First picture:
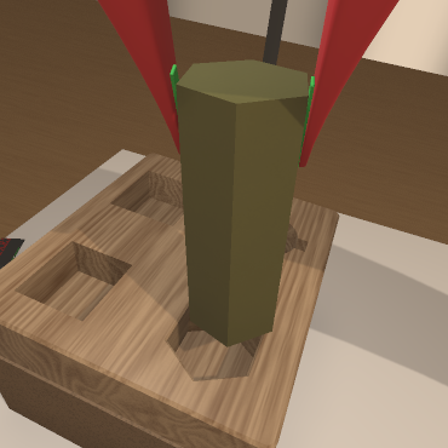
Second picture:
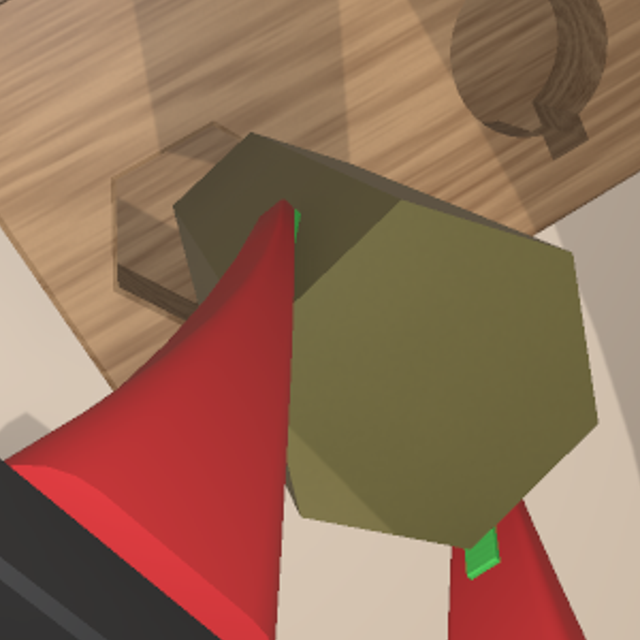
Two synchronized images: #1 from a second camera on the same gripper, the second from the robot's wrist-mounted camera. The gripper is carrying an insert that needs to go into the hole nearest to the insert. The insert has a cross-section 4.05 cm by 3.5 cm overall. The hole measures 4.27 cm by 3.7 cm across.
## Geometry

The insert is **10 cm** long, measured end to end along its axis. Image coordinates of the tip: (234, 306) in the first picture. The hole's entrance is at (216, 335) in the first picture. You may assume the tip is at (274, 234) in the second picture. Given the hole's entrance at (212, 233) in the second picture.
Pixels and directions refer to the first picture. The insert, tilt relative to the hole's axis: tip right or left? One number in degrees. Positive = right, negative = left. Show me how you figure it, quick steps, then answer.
Tip at (234, 306)
50 mm back along its center line: (238, 217)
If it were straight, that would be at (249, 220)
The difference has a component of 11.4 px left
At about 2.76 px/mm, that's 11.4 / 2.76 = 4.1 mm
Its tail end leans asin(4.1 / 50) = 5° that way, so its tip points right
=> 5

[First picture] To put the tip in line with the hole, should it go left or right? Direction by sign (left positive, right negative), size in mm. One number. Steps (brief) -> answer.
Tip at (234, 306), hole at (216, 335)
Gap along the axis ≈ 10.8 mm
Pushed straight in, it lands at (231, 321)
Its miss has a component of 12.7 px right
Scale that way ≈ 2.22 px/mm
Offset = 12.7 / 2.22 = 5.7 mm
=> 5.7

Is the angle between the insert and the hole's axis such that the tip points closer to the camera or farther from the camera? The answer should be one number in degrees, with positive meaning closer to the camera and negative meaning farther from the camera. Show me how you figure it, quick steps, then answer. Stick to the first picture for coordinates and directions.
Tip at (234, 306)
50 mm back along its center line: (238, 217)
If it were straight, that would be at (249, 220)
The difference has a component of 1.3 px farther from the camera
At about 1.74 px/mm, that's 1.3 / 1.74 = 0.7 mm
Its tail end leans asin(0.7 / 50) = 1° that way, so its tip points closer to the camera
=> 1

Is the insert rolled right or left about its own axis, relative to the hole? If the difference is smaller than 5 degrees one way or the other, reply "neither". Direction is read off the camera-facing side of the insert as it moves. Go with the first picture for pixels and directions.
right

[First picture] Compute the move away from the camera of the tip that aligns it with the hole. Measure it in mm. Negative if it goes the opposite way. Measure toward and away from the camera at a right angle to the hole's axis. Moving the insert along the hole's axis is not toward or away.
-8.7
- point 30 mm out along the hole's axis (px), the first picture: (222, 291)
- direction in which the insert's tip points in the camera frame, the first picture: [-0.05, 0.81, 0.59]
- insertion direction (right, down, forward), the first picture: [-0.13, 0.79, 0.60]
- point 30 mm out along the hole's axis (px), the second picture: (241, 272)
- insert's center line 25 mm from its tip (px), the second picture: (300, 258)
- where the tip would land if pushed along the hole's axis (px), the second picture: (263, 222)
